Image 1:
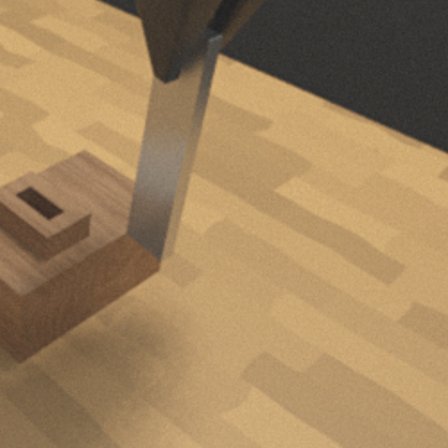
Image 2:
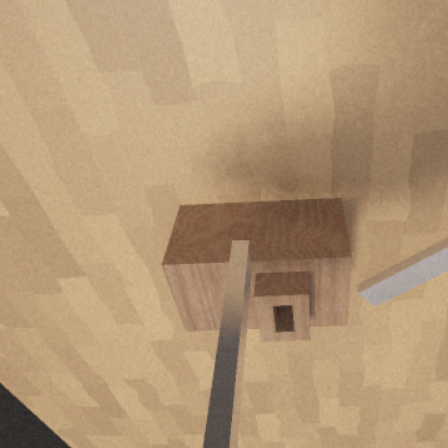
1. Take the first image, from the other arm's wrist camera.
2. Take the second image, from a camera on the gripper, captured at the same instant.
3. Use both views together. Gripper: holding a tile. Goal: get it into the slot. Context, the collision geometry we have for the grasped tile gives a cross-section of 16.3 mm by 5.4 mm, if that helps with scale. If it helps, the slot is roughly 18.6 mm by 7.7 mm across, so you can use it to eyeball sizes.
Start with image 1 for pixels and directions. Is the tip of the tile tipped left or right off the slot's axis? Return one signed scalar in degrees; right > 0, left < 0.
-1
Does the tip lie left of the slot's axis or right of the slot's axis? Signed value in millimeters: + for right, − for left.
38.9
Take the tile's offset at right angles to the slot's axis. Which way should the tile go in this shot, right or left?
It should go left.
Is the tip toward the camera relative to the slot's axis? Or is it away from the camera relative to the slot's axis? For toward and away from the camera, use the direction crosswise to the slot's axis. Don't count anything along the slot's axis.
toward
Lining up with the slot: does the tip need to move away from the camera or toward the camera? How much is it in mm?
19.1 mm away
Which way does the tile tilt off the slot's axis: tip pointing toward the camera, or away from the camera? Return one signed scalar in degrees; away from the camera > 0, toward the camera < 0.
1
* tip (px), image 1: (149, 244)
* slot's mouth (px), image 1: (39, 202)
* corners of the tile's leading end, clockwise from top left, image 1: (126, 233), (137, 227), (172, 255), (160, 262)
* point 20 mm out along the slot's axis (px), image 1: (41, 157)
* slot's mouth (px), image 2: (283, 319)
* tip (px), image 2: (242, 257)
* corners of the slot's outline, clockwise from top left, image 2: (272, 306), (292, 305), (294, 332), (276, 332)
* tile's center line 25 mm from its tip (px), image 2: (235, 324)
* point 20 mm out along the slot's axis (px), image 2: (284, 369)
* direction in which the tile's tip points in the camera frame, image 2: [-0.01, -0.57, 0.82]
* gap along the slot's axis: 2.8 mm
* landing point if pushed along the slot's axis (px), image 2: (243, 251)
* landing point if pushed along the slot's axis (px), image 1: (148, 250)
